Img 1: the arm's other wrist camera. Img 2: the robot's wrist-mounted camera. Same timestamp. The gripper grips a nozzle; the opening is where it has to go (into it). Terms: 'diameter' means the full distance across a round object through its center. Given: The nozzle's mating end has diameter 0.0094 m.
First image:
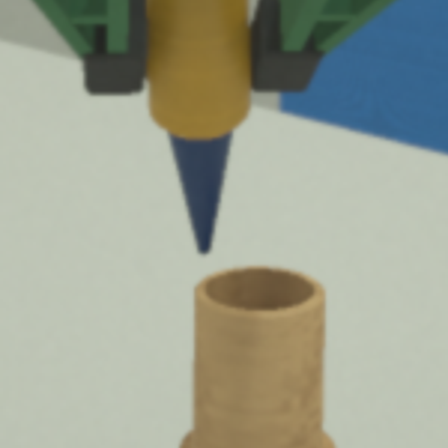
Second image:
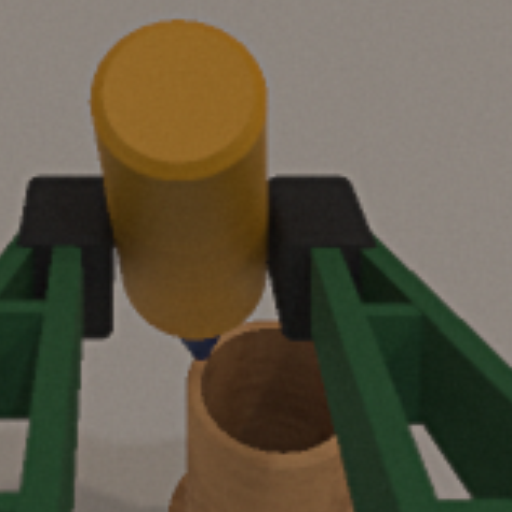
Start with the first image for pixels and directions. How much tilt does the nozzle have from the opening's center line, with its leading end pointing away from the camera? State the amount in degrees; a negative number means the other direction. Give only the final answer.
21
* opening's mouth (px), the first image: (259, 289)
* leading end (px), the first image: (204, 250)
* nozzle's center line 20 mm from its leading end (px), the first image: (200, 131)
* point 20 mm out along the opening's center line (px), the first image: (261, 148)
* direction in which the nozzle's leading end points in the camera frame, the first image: [0.01, 0.84, 0.54]
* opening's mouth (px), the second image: (276, 388)
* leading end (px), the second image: (201, 352)
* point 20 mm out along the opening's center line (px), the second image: (282, 255)
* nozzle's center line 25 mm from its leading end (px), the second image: (193, 263)
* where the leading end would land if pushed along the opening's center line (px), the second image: (200, 389)
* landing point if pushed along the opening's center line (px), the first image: (204, 290)
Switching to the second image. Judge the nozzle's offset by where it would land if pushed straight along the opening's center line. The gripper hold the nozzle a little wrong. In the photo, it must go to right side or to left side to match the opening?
Right side
